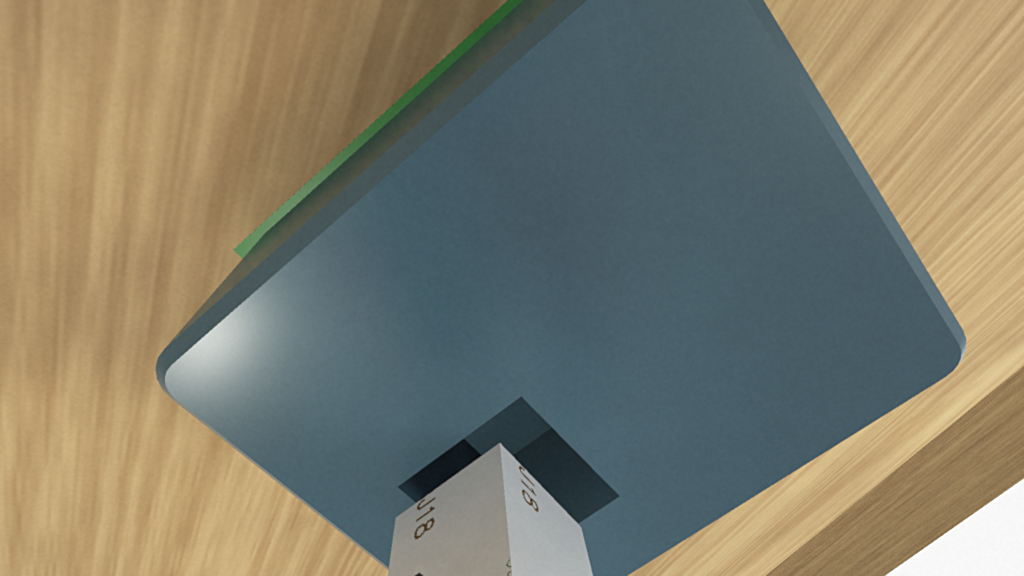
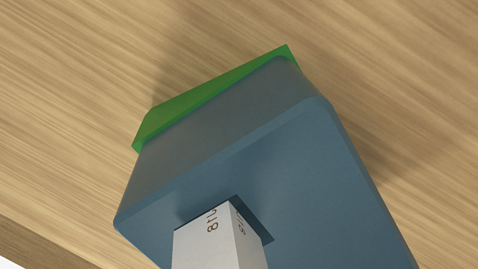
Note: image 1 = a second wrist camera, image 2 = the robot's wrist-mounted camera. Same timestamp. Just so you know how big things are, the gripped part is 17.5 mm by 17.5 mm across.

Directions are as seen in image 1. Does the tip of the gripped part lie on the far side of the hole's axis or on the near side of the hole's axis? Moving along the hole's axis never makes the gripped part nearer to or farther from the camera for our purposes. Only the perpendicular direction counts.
Far side
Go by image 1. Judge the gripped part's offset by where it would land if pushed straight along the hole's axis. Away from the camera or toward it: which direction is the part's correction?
Toward the camera.
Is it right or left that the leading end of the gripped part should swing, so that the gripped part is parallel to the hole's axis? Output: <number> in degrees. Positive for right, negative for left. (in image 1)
+1
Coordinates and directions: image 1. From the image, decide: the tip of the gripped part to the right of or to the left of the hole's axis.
Left
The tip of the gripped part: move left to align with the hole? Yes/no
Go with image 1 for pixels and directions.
No
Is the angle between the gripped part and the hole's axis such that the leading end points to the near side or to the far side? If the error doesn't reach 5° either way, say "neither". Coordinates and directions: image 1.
neither
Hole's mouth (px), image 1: (510, 491)
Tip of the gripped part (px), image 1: (489, 521)
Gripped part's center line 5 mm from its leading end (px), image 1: (491, 547)
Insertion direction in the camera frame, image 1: [-0.05, -0.41, 0.91]
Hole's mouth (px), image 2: (225, 235)
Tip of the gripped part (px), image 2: (218, 234)
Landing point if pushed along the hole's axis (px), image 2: (218, 227)
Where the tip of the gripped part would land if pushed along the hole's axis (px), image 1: (489, 506)
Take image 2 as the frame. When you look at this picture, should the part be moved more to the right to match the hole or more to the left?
right
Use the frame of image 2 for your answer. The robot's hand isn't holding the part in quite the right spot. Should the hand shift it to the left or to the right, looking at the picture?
It should shift it to the right.
